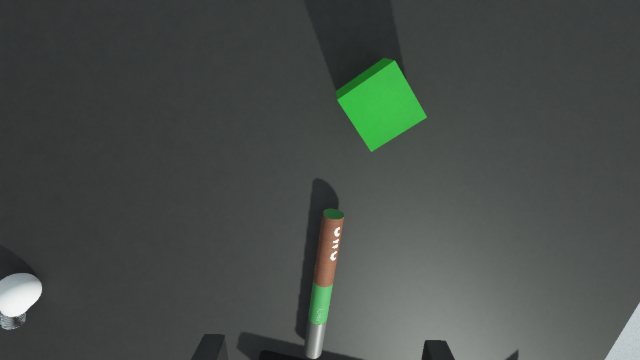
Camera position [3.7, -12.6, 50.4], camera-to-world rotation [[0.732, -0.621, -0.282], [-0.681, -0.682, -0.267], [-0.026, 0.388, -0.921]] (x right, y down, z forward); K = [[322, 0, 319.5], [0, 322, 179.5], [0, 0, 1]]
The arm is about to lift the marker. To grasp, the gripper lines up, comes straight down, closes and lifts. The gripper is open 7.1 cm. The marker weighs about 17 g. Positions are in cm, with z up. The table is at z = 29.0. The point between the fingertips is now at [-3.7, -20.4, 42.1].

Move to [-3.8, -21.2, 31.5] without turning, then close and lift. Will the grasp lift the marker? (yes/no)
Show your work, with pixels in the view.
Open fingertips: [280, 224] and [384, 227]
Their height above the table: 2.5 cm
Way in: clear.
Between the pads: nothing. They close 0.9 cm short of it.
Answer: no

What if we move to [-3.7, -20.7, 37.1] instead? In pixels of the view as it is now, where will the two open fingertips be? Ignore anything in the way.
[260, 274] and [399, 277]

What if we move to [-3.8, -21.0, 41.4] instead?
[243, 350] and [423, 355]

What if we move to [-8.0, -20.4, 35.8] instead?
[210, 295] and [331, 298]

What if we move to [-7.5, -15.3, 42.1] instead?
[52, 331] and [248, 336]
